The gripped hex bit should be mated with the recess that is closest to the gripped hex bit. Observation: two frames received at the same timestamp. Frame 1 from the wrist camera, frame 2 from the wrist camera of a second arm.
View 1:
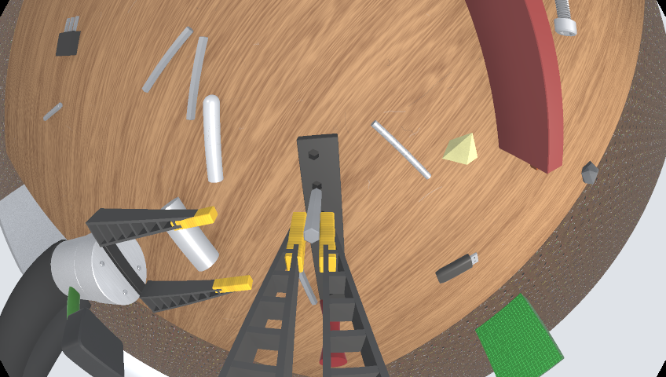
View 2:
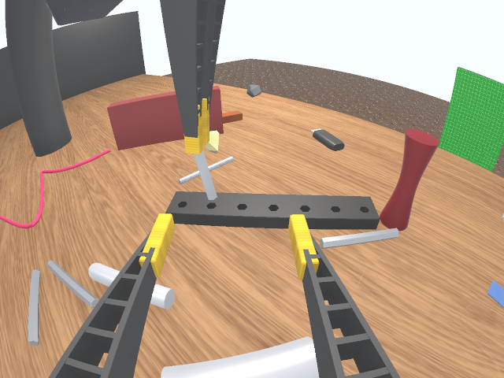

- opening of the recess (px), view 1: (316, 186)
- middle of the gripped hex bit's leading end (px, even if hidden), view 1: (316, 193)
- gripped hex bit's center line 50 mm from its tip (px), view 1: (312, 224)
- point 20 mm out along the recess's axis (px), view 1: (315, 199)
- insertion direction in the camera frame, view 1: [-0.03, -0.42, 0.91]
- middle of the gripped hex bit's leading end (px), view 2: (212, 197)
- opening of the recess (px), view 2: (211, 205)
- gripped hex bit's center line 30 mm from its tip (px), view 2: (201, 162)
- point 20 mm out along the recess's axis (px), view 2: (208, 183)
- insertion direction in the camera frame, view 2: [0.03, 0.81, 0.59]
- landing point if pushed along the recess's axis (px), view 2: (213, 205)
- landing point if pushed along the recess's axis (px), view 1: (316, 188)

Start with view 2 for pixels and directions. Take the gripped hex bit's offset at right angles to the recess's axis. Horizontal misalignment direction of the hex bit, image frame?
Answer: right

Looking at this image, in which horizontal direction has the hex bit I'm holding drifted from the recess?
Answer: To the right.

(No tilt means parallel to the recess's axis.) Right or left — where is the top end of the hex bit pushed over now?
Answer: It is pushed over to the left.

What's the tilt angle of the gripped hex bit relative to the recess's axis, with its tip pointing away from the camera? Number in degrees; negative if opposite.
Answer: -3

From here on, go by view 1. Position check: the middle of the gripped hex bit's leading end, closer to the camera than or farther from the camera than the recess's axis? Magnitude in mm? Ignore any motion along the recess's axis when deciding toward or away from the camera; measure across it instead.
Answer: farther, 1.8 mm

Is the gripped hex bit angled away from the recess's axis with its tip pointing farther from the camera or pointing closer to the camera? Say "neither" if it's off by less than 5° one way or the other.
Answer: farther

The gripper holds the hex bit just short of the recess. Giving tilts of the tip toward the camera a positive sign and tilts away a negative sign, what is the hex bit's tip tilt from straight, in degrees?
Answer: -9°
